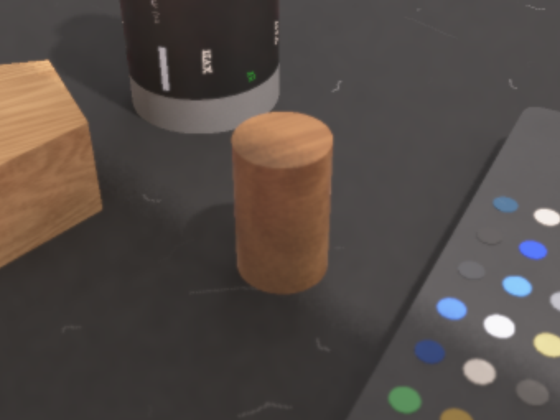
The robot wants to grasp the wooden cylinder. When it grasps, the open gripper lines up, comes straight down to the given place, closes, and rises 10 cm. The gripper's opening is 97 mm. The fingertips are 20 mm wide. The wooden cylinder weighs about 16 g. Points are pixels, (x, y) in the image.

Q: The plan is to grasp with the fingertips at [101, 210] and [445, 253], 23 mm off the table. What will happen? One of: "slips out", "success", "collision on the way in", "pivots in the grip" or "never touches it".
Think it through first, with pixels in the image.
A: Way in: clear.
The fingers overlap it by 23 mm from their tips.
Width at the pads: 26 mm
Once gripped, the pads press on it about 15° from head-on.
Weight: about 16 g
Center of mass: [282, 203], 9 mm horizontally from the middle of where it's gripped
The pads can hold that.
Answer: success
